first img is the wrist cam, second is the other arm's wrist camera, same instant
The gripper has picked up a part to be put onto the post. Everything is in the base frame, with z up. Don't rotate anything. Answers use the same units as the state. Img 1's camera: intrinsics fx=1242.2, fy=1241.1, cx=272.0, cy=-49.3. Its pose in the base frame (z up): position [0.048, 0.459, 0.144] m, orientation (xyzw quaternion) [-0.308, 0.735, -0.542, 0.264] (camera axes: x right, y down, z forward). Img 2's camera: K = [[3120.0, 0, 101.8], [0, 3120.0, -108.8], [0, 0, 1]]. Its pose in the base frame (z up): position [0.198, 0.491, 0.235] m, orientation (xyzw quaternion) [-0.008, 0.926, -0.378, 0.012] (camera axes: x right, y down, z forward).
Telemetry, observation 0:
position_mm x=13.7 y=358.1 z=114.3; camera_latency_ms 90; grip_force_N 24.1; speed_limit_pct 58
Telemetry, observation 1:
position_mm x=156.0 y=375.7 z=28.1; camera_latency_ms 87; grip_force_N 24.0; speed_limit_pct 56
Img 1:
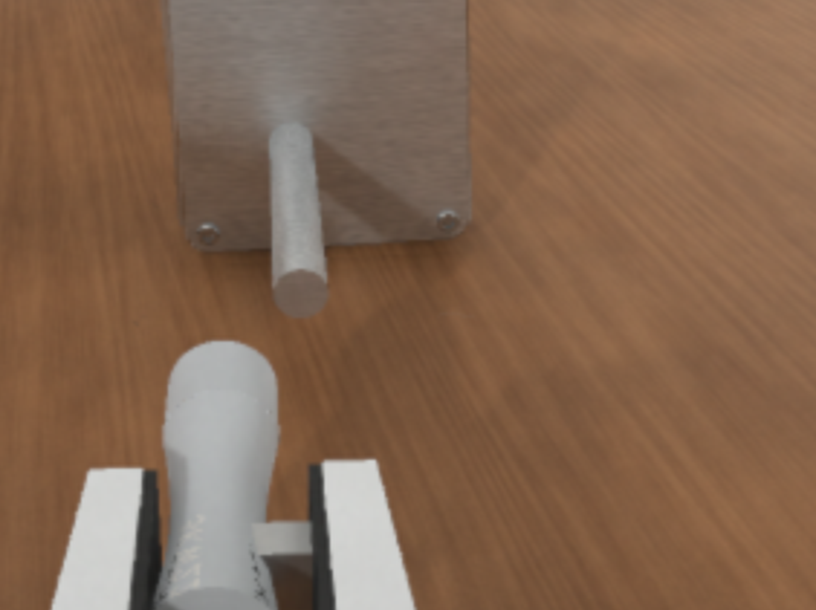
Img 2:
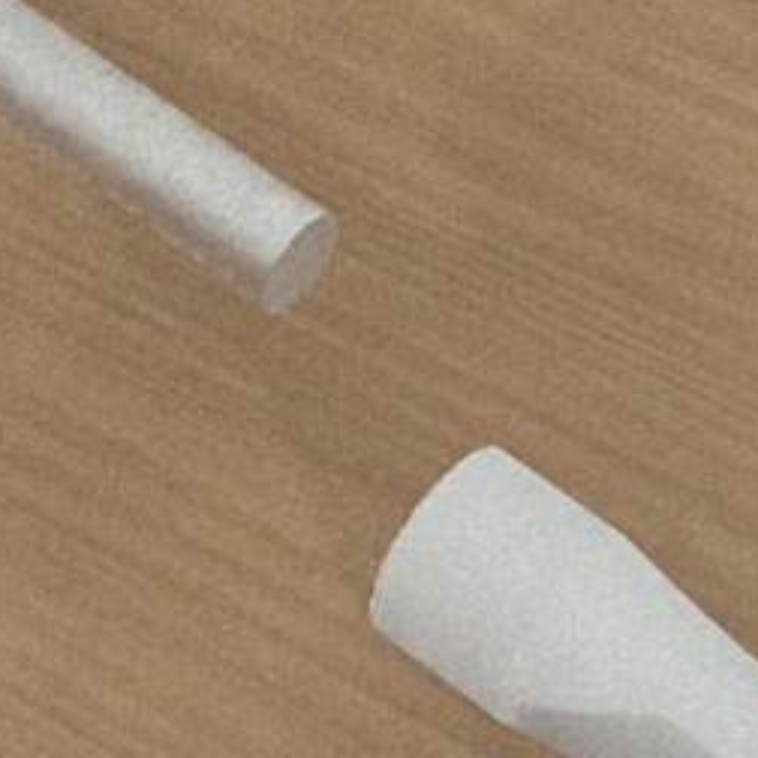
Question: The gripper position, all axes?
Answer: x=156.0 y=375.7 z=28.1
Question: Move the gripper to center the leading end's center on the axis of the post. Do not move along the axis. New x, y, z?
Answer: x=147.5 y=366.1 z=28.6
